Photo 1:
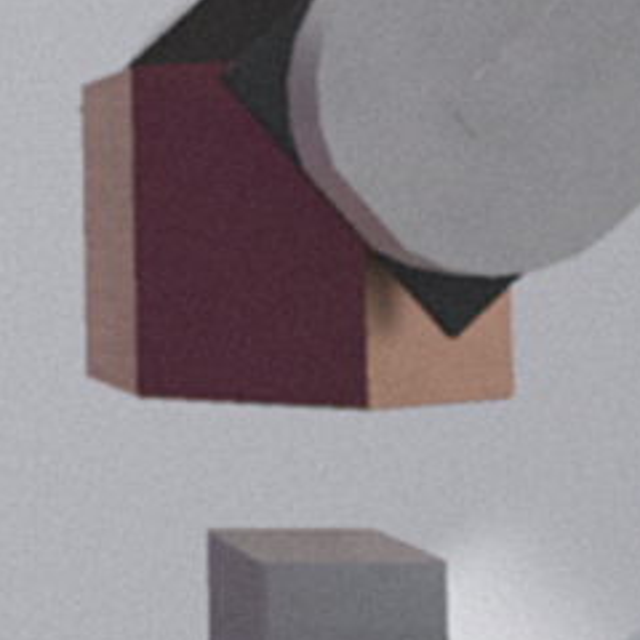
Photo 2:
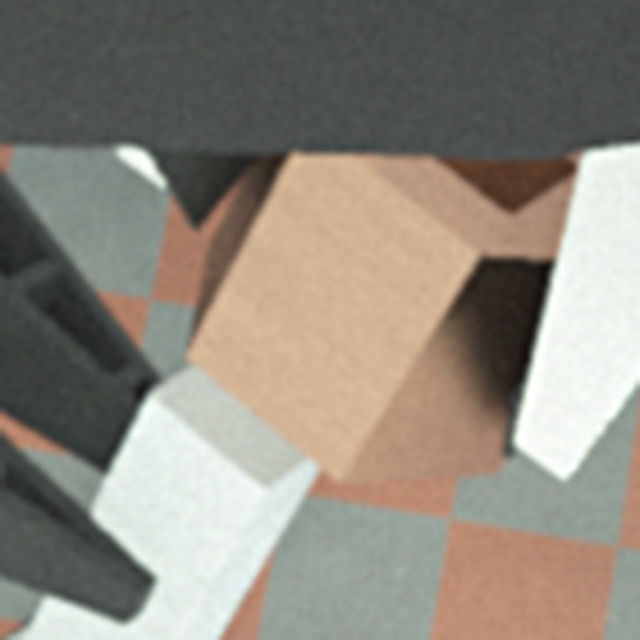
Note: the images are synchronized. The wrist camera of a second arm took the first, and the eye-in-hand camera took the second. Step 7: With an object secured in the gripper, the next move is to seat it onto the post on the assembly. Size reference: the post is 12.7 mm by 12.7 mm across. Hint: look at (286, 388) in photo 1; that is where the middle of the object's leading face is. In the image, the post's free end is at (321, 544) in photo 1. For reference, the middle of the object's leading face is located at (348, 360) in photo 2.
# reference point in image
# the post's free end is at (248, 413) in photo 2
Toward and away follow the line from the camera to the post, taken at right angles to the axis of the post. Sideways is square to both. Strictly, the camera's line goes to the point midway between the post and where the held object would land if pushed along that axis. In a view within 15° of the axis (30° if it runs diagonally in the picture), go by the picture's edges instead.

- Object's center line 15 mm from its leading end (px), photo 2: (430, 221)

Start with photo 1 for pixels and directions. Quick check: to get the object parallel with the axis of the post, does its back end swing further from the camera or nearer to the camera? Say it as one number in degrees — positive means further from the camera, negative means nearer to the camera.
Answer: 0.0
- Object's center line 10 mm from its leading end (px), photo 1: (283, 253)

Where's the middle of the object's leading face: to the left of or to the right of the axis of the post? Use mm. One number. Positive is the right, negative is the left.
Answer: -2.1

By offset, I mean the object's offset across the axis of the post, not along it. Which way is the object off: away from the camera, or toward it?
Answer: away
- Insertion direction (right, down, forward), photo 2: [-0.47, 0.72, 0.52]
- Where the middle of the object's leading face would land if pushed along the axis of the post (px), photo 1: (289, 531)
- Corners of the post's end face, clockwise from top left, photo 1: (202, 527), (373, 527), (453, 563), (261, 563)
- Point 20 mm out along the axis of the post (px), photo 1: (313, 259)

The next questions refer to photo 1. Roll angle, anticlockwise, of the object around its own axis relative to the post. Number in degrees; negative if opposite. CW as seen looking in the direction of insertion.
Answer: -0.4

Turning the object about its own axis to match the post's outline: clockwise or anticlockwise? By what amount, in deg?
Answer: Anticlockwise, 0.4°
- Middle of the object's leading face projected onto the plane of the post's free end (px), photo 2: (296, 448)
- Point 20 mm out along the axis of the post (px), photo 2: (348, 235)

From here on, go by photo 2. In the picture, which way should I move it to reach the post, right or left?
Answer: left

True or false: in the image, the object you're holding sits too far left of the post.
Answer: False
